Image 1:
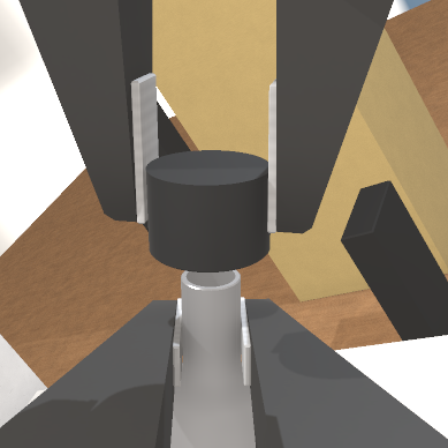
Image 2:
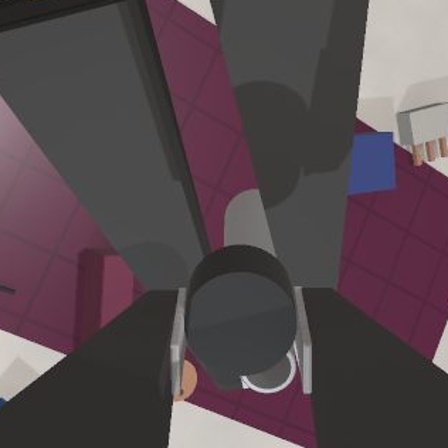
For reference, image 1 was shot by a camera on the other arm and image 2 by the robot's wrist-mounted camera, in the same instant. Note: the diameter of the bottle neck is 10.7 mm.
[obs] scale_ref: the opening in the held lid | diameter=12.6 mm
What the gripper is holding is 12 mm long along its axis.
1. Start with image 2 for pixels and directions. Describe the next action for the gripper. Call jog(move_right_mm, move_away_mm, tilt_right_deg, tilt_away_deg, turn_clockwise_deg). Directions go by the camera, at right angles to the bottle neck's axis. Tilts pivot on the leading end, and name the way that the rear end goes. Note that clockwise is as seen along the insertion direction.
jog(4.1, 21.9, 0, 0, 0)
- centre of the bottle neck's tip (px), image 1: [210, 275]
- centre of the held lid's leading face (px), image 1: [209, 247]
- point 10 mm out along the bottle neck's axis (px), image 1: [210, 222]
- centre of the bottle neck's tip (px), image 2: [267, 368]
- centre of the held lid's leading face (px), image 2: [240, 292]
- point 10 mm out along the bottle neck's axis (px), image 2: [269, 396]
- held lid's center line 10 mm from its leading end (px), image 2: [240, 319]
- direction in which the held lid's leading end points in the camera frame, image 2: [0.01, -0.24, 0.97]
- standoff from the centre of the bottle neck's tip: 15 mm
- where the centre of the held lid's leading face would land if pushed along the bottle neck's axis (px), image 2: [239, 258]
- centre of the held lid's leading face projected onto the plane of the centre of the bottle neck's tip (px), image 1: [210, 342]
